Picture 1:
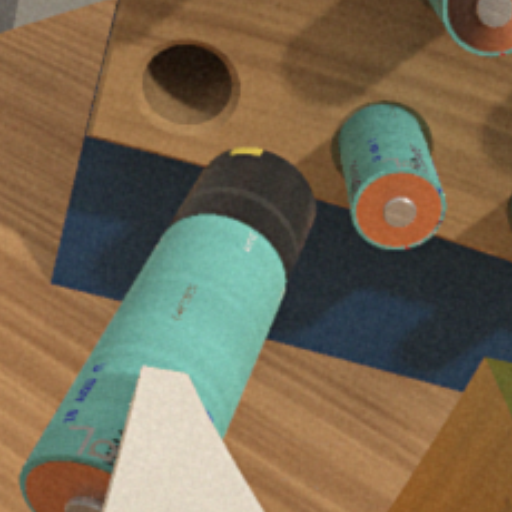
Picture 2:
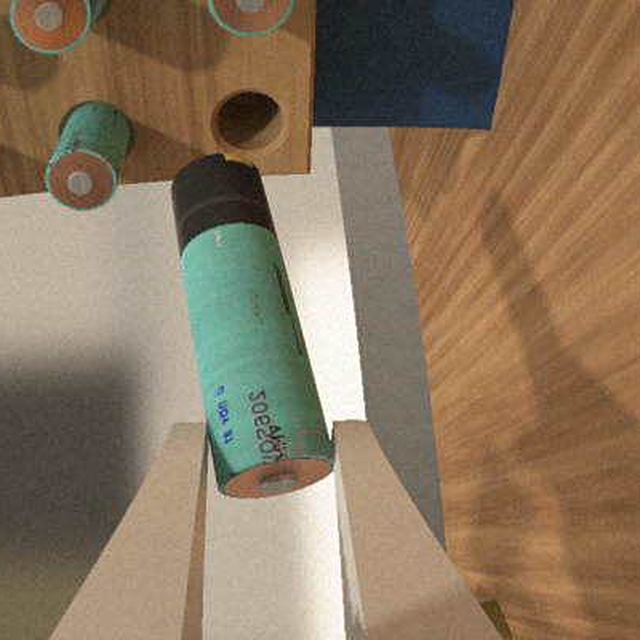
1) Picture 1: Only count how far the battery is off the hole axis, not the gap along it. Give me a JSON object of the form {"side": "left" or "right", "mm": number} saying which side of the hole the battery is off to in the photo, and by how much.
{"side": "right", "mm": 15}

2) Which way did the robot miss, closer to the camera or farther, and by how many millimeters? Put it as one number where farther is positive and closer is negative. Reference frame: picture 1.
-7 mm

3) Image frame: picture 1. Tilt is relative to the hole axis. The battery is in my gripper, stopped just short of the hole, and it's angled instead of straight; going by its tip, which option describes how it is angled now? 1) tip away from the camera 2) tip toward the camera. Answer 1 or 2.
2

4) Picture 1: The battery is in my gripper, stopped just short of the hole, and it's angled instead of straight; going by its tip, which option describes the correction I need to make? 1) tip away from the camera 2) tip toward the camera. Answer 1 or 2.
1

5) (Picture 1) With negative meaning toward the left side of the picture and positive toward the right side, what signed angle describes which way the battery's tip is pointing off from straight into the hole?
+16°

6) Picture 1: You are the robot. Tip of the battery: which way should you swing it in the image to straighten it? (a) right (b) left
b
